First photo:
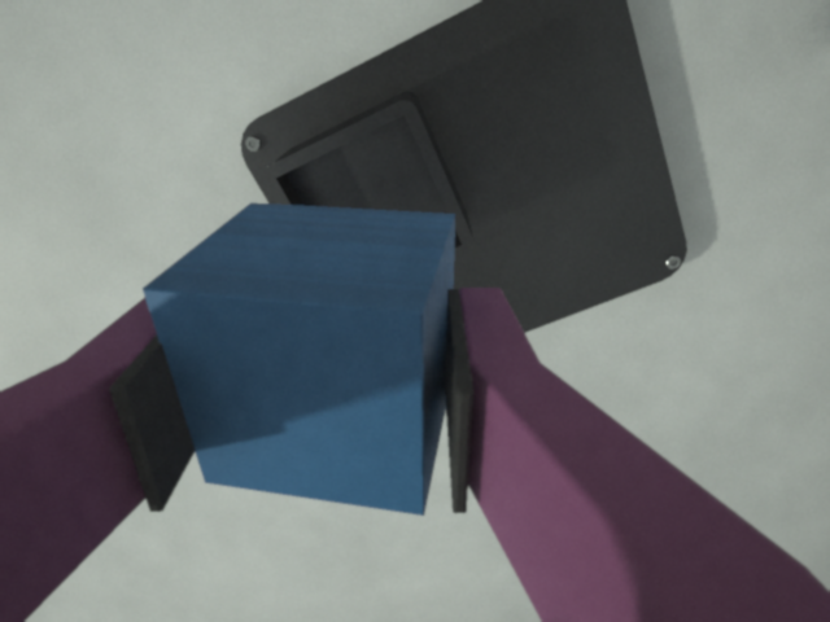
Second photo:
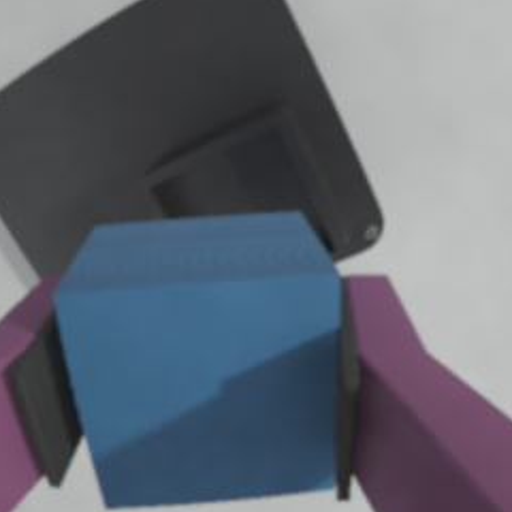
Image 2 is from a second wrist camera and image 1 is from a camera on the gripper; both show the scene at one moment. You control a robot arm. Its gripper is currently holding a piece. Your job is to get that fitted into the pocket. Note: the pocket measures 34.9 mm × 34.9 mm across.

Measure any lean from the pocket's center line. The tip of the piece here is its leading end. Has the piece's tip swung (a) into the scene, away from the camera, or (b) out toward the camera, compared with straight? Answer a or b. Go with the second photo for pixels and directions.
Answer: a

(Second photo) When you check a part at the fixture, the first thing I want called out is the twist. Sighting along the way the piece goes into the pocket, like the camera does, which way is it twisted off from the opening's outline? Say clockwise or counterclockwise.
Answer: clockwise

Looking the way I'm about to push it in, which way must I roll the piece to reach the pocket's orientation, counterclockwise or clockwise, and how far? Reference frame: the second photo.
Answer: Counterclockwise, 25°.

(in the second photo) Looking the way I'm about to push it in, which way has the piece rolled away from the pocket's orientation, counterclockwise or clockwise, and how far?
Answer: Clockwise, 25°.

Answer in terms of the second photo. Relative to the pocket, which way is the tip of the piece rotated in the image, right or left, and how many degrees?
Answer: Left, 8 degrees

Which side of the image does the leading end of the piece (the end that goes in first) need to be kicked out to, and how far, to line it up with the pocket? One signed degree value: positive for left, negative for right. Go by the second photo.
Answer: -8°

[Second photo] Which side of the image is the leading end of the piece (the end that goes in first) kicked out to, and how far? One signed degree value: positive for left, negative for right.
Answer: 8°

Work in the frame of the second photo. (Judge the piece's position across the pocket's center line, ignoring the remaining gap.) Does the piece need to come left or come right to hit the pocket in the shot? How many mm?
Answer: Right, 2 mm

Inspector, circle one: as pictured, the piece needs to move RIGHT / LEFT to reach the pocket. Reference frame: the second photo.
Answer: Right
